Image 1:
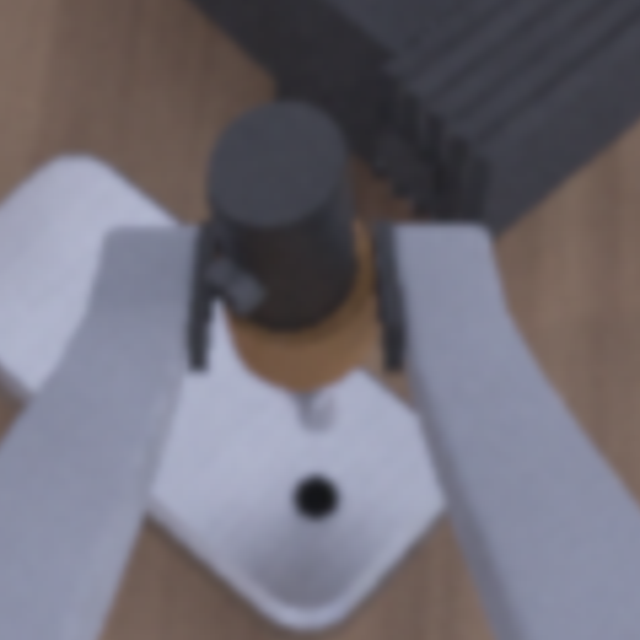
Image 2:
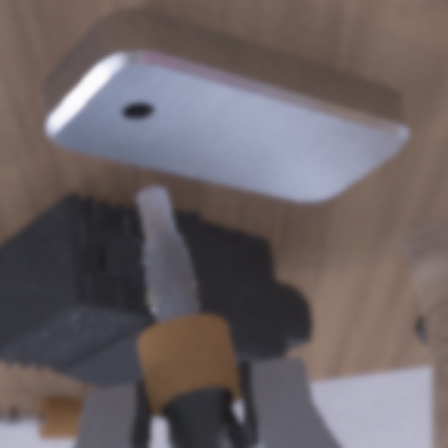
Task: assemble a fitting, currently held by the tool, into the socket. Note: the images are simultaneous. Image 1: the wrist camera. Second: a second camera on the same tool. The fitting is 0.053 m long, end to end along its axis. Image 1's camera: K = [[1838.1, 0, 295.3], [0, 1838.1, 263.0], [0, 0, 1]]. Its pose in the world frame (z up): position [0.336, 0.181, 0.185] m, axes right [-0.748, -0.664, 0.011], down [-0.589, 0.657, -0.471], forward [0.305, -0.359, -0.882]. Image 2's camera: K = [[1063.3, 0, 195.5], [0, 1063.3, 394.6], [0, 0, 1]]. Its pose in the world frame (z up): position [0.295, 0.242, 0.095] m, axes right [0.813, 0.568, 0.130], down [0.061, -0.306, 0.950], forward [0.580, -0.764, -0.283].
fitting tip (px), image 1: (317, 413)
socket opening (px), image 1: (316, 497)
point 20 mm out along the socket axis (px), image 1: (320, 419)
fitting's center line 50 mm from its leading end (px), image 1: (278, 182)
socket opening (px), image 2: (138, 111)
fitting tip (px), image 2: (152, 195)
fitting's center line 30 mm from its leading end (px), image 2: (191, 376)
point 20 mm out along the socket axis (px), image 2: (154, 232)
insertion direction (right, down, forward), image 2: [-0.13, -0.95, 0.28]
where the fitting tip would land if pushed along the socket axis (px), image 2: (142, 125)
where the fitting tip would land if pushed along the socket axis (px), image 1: (315, 459)
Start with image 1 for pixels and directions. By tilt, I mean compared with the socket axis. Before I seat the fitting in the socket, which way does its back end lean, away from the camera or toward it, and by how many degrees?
Toward the camera, by 4.2 degrees.
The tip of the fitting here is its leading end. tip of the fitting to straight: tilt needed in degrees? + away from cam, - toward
-4.2°
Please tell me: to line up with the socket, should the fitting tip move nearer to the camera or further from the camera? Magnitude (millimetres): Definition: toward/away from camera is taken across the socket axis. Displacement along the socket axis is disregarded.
nearer, 4.1 mm
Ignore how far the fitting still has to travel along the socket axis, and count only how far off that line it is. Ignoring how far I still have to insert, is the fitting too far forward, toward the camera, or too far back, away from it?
It's too far back.
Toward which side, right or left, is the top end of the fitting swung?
left
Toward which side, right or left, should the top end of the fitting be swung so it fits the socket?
right
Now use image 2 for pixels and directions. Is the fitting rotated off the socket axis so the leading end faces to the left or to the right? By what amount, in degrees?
left, 4.1°
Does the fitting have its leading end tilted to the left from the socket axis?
yes
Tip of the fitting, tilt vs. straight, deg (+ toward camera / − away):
-4.4°
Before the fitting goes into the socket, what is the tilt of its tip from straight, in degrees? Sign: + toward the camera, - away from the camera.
-4.4°
